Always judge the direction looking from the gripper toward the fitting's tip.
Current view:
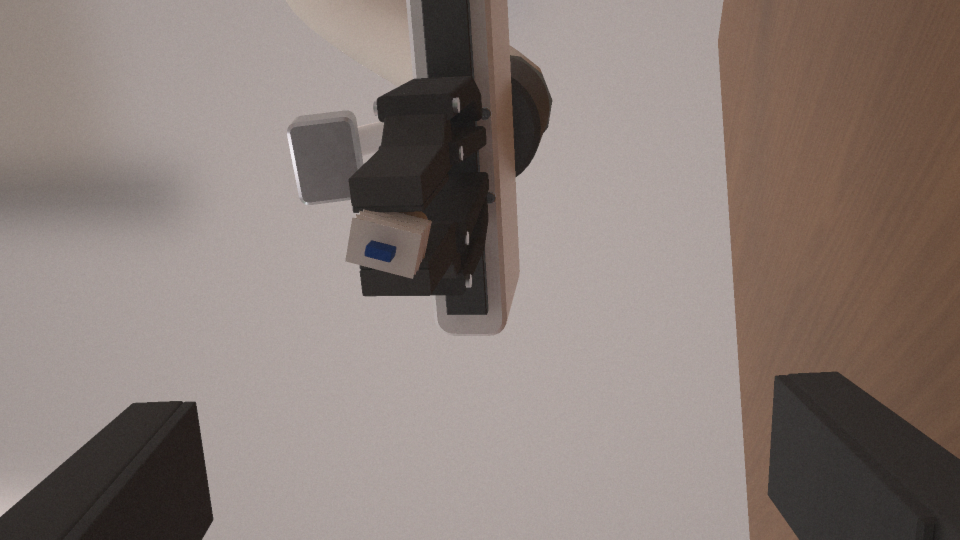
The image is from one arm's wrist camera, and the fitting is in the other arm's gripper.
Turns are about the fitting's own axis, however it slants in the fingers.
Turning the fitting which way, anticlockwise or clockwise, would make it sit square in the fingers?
Clockwise
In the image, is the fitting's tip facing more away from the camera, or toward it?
Toward
